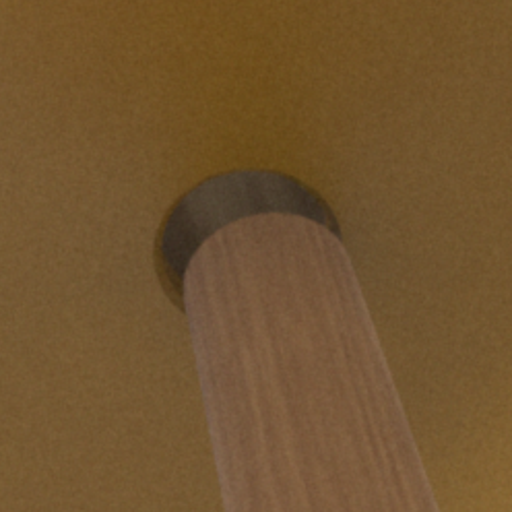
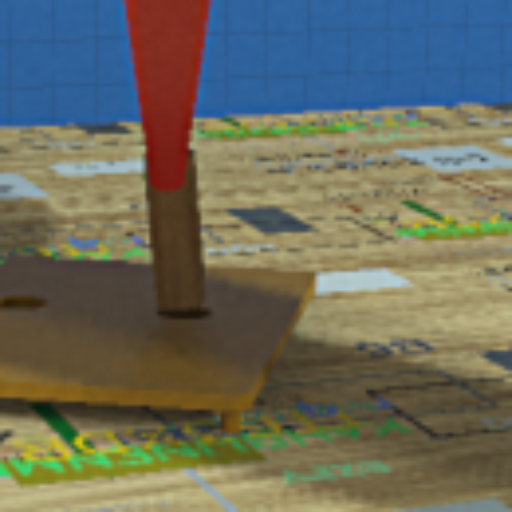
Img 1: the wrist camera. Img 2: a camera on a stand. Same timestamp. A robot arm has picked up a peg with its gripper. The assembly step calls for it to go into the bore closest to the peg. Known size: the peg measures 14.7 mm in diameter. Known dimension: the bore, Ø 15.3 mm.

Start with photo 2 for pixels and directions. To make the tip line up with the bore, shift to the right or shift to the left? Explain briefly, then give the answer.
Tip at [181, 301], bore at [184, 312]
Gap along the axis ≈ 3.5 mm
Pushed straight in, it lands at [180, 313]
Its miss has a component of 3.8 px to the left
Scale that way ≈ 3.49 px/mm
Offset = 3.8 / 3.49 = 1.1 mm
Answer: right
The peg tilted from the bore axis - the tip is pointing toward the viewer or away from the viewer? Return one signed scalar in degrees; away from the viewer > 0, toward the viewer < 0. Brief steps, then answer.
If it were straight, the peg would be seen about 75° from end-on
It's seen about 73° from end-on
Its tail end leans 75 - 73 = 2° toward the viewer, so its tip points away from the viewer
Answer: 2
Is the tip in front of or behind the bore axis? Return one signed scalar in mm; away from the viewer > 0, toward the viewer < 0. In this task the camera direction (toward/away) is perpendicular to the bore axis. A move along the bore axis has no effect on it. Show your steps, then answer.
Photo 2: tip at [181, 301], bore at [184, 312]
Photo 1: tip at [267, 284], bore at [247, 252]
Let g be the gap along the axis, d the offset away from photo 2's camera, and s the offset to the right in photo 2
s ≈ -1.1 mm
In photo 2 it looks 3.0 mm out along the axis: 0.97 g + 0.26 d = 3.0
In photo 1 it looks 1.1 mm across the axis (right is positive): -0.98 d + 0.2 s = 1.1
Solving: g = 3.5 mm, d = -1.3 mm
Answer: -1.3
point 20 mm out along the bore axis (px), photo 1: [276, 387]
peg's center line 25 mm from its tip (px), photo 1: [324, 493]
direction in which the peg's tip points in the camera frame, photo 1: [-0.05, -0.42, 0.91]
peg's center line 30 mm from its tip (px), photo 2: [172, 200]
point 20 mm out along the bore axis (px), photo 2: [185, 244]
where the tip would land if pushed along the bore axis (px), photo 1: [263, 262]
